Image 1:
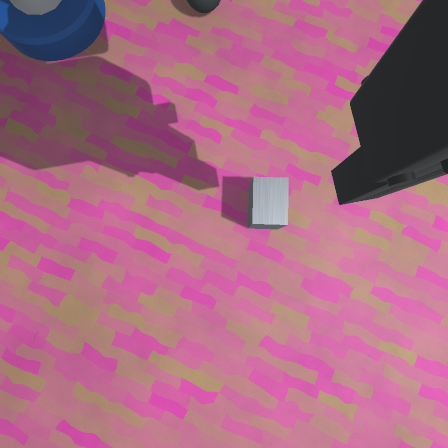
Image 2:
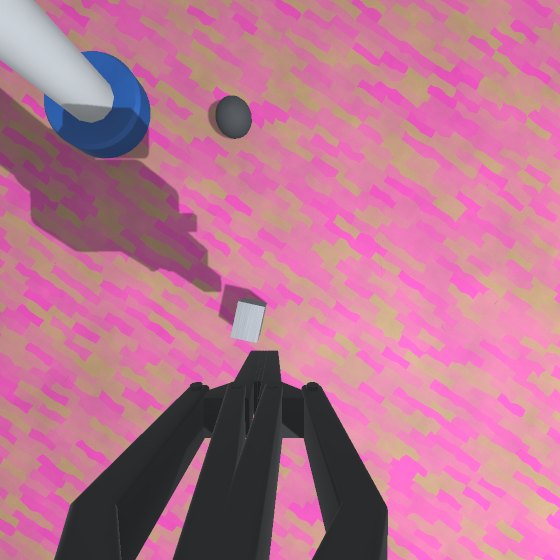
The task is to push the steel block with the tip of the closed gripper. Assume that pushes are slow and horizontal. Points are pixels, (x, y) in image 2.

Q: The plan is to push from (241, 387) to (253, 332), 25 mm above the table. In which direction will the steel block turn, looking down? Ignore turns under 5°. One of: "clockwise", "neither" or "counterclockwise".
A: counterclockwise
